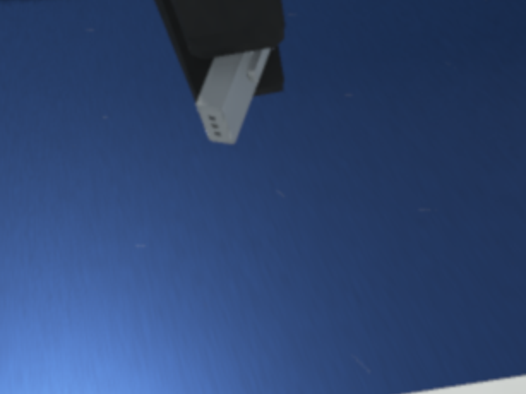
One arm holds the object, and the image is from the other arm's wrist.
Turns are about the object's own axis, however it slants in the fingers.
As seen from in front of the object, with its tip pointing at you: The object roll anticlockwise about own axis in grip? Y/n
yes
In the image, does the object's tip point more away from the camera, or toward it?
toward
